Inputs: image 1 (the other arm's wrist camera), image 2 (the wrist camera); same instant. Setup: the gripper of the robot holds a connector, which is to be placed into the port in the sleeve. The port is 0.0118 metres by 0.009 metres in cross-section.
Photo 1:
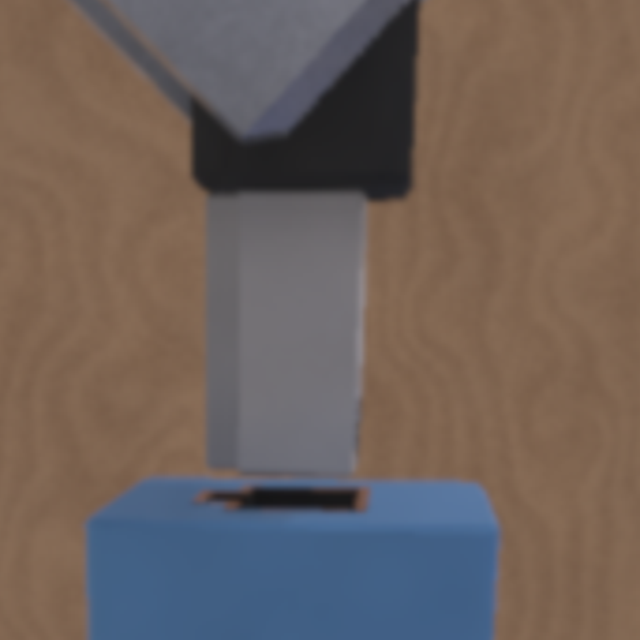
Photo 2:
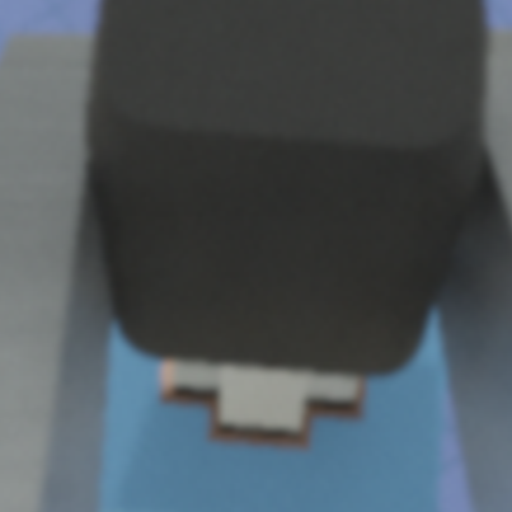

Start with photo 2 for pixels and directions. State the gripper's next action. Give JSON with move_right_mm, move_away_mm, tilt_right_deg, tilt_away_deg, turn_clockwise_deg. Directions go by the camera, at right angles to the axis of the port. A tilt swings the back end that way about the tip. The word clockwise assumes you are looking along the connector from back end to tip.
{"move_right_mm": 0.0, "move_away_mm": 0.0, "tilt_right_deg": 0, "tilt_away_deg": 0, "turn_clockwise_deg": 0}
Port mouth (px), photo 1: (301, 498)
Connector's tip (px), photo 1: (301, 467)
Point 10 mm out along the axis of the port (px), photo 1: (304, 322)
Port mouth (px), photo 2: (266, 351)
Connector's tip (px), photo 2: (267, 343)
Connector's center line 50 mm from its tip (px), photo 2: (293, 20)
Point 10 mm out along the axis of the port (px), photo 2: (270, 307)
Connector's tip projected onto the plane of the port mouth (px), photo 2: (266, 351)
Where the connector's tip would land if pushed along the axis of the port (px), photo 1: (301, 498)
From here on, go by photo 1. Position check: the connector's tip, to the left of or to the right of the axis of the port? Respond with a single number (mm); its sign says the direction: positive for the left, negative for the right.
0.0
